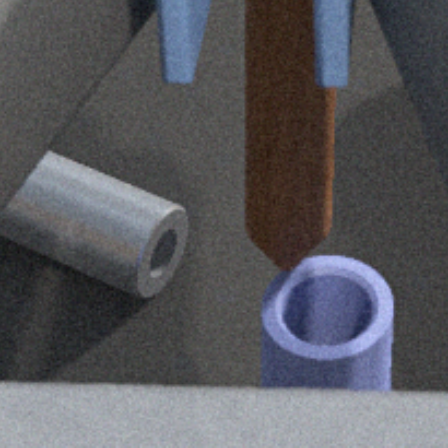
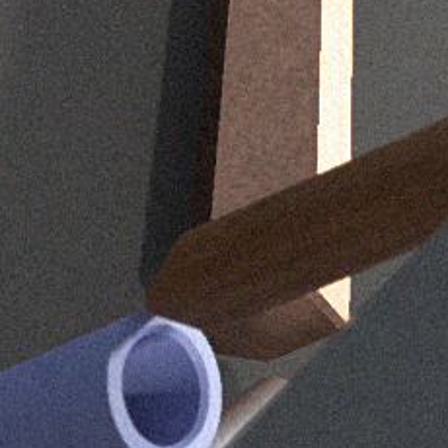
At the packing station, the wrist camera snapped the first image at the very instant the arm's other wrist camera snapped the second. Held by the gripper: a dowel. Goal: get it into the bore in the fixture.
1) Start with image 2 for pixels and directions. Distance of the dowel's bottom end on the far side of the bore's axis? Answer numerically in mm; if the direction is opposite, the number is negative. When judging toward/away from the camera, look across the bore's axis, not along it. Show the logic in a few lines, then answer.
Image 2: leading end at (155, 301), bore at (167, 386)
Image 1: leading end at (287, 262), bore at (327, 305)
Let g be the gap along the axis, d the offset away from image 2's camera, and s the offset downward in image 2
s ≈ -5.7 mm
In image 2 it looks 0.7 mm out along the axis: 0.77 g + 0.64 d + 0.02 s = 0.7
In image 1 it looks -3.5 mm across the axis (right is positive): 0.67 d + 0.74 s = -3.5
Solving: g = 0.2 mm, d = 1.1 mm
Answer: 1.1
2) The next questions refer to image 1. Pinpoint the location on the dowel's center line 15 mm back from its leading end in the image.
(289, 121)
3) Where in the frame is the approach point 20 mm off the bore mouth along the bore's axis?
(332, 111)
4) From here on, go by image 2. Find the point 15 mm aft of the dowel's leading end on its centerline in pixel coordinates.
(329, 226)
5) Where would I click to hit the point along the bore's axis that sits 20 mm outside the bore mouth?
(407, 284)
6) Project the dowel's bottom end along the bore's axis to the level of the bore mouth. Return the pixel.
(153, 302)
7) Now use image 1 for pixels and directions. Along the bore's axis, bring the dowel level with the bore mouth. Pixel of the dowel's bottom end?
(287, 263)
